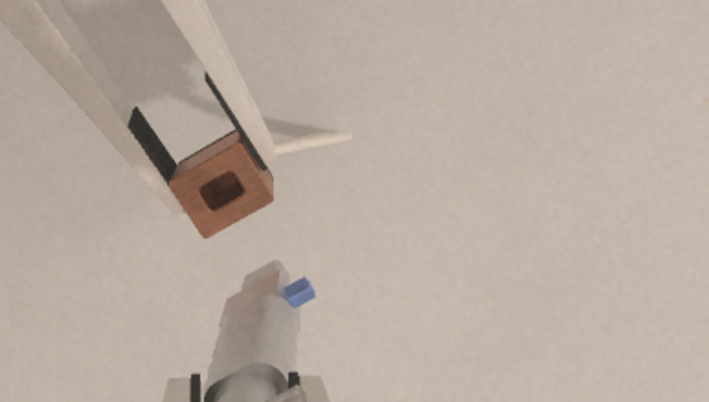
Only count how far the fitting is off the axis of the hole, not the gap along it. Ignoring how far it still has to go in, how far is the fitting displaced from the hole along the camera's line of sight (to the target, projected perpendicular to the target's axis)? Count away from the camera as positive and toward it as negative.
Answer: +14.5 mm
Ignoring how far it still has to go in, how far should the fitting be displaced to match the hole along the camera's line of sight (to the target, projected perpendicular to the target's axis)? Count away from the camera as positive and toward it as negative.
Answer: -14.5 mm
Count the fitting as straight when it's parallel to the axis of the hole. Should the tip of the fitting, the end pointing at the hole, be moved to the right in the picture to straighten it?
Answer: No
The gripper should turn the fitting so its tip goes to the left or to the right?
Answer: So the tip goes to the left.
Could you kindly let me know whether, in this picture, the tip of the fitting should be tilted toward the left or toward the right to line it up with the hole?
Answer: The tip should be tilted toward the left.
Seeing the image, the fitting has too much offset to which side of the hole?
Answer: The right
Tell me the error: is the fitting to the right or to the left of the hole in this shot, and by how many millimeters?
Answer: To the right, 13.9 millimeters
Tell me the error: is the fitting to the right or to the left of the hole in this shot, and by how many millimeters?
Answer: To the right, 13.9 millimeters
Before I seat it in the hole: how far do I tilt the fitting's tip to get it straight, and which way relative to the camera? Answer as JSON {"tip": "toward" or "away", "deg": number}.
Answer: {"tip": "toward", "deg": 4}
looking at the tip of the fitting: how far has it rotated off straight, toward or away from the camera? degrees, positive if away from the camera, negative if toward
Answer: +4°
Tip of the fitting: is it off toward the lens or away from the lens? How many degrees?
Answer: Away from the lens, 4°
